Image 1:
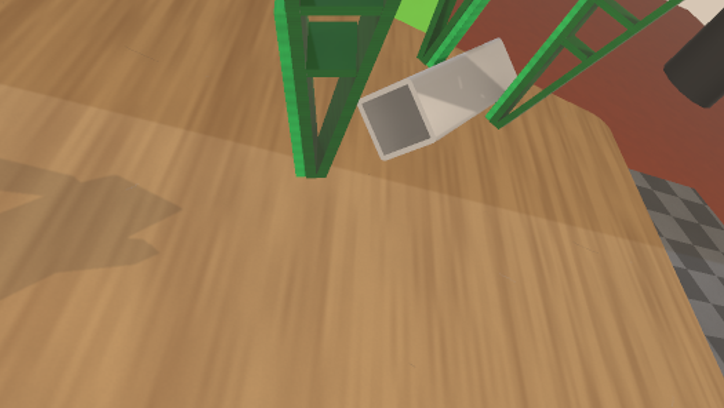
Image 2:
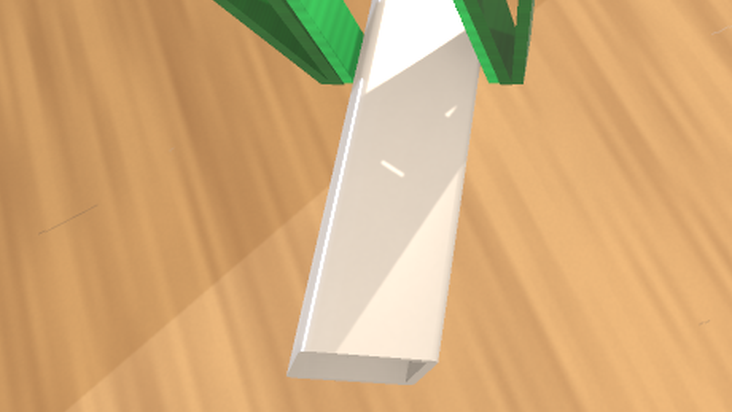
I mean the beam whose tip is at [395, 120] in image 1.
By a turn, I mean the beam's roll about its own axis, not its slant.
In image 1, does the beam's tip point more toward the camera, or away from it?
Toward

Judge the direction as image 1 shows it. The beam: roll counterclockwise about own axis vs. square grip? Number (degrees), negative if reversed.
-28

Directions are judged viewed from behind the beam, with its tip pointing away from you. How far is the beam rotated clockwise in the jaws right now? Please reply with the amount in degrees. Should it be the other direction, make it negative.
-28
